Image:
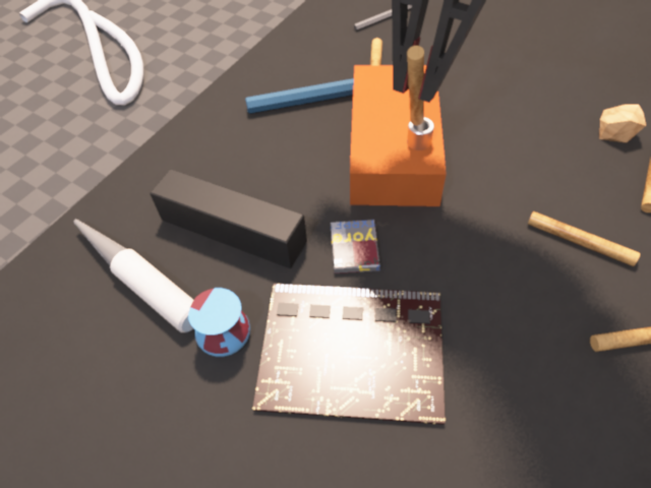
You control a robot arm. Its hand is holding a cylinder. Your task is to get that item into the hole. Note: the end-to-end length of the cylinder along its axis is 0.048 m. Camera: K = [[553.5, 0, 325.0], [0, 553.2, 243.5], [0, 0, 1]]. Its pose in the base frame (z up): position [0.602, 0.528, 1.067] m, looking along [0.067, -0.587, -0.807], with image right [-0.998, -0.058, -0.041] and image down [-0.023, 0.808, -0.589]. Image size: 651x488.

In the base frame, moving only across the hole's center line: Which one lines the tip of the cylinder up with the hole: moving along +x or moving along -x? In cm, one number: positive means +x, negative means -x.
-0.24

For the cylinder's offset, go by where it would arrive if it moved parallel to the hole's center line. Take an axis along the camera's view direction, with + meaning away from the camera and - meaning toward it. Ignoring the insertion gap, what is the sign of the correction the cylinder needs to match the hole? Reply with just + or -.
+

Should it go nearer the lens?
No

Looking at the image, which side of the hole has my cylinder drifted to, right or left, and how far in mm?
Left, 2.3 mm

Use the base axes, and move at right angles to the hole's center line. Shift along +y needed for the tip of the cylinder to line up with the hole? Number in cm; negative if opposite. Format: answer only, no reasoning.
-0.11

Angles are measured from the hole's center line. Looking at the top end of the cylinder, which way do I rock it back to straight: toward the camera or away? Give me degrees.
Away from the camera, 18.5°

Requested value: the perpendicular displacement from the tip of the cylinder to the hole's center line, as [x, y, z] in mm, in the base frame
[-2.4, -1.1, 0.0]

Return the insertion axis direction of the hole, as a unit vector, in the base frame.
[0.00, 0.00, -1.00]

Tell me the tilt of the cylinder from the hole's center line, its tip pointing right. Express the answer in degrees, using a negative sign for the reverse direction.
+4.1

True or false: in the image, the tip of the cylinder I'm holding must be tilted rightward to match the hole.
False

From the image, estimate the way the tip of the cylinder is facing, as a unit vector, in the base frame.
[-0.11, -0.30, -0.95]
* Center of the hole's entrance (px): [421, 125]
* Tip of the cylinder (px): [417, 119]
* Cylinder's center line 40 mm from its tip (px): [415, 66]
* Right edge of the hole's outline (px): [429, 125]
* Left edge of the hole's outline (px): [413, 124]
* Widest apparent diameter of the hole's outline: 15 px
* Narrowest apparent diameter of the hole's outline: 10 px
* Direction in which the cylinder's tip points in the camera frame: [0.17, 0.31, 0.93]
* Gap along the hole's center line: 0.44 cm
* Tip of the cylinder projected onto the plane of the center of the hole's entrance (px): [416, 126]
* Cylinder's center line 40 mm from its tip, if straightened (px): [426, 42]
